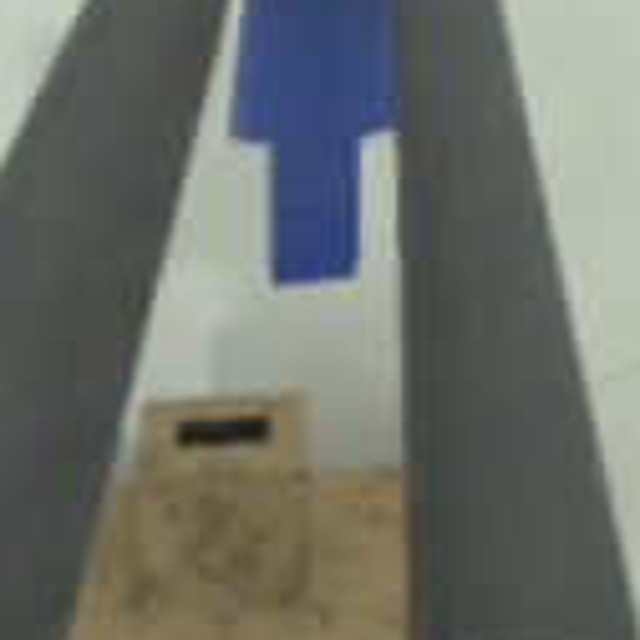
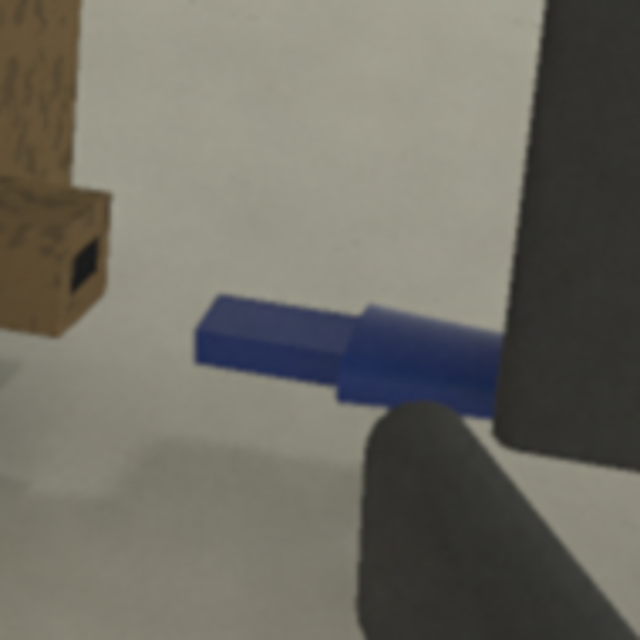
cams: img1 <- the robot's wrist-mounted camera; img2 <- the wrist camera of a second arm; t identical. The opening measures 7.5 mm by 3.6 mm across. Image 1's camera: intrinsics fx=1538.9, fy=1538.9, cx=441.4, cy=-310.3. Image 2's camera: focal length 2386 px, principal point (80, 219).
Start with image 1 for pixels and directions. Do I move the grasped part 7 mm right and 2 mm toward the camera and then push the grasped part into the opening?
No. That move goes the wrong way. Turn the grasped part 7 deg clockwise, as seen from its tail end. Shift the grasped part 7 mm left and 2 mm toward the camera. Then guide it straight in.

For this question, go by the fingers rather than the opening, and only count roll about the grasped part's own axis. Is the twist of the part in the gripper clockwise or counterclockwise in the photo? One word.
counterclockwise

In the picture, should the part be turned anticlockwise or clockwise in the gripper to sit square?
clockwise

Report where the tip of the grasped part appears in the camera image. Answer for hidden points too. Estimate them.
(312, 273)

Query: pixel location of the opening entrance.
(223, 432)

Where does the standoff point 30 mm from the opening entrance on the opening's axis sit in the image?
(225, 84)

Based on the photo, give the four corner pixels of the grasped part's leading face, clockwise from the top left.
(265, 267), (351, 258), (358, 278), (271, 288)

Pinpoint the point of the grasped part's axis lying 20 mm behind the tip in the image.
(316, 40)

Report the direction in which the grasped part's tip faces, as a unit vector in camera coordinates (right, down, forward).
[-0.03, 0.99, 0.16]

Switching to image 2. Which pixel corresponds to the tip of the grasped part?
(205, 328)

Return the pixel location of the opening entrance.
(85, 264)

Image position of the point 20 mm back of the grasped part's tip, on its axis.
(444, 367)

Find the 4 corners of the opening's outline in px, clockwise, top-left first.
(72, 257), (100, 232), (97, 270), (70, 296)

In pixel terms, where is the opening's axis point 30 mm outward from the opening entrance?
(427, 318)

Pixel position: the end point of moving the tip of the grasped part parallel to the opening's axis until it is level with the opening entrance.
(58, 303)

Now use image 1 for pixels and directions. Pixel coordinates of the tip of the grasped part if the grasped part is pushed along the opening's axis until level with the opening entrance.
(309, 416)

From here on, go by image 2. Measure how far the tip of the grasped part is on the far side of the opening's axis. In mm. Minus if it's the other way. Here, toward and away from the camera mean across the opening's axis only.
-6
